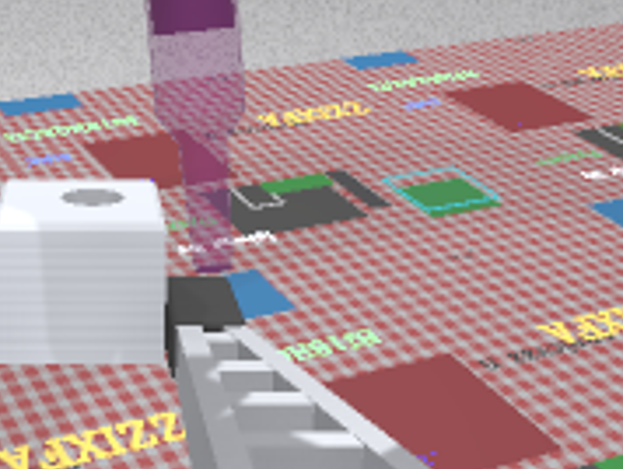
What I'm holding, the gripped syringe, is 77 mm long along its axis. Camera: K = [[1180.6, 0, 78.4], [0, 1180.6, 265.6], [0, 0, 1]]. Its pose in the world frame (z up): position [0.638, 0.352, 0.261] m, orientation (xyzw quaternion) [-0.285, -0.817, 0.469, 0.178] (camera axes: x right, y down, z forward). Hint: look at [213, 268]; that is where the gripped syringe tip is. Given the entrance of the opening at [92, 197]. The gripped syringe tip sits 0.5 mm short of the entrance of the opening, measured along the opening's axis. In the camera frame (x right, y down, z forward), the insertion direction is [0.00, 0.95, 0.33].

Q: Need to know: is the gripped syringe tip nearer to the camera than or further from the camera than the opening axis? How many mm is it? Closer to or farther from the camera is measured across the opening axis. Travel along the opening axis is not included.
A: 28 mm nearer
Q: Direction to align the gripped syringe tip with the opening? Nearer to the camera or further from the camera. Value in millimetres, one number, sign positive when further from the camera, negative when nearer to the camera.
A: 28
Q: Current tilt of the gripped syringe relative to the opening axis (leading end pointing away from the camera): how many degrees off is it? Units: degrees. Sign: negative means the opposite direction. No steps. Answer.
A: -7
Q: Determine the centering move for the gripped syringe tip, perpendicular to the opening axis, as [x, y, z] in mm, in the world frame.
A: [-8.6, -29.4, -5.7]
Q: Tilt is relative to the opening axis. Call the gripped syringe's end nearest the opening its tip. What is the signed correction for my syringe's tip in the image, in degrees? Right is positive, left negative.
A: -6°
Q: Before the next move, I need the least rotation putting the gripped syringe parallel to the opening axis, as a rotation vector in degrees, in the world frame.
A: [-9, 0, -1]
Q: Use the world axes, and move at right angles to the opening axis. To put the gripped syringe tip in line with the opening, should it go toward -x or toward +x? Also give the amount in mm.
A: 9 mm -x
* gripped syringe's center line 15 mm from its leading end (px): [201, 122]
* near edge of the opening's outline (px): [90, 205]
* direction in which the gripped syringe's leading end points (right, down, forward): [0.10, 0.97, 0.21]
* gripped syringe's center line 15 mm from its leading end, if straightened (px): [219, 124]
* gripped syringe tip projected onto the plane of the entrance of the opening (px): [213, 273]
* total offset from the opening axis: 31 mm
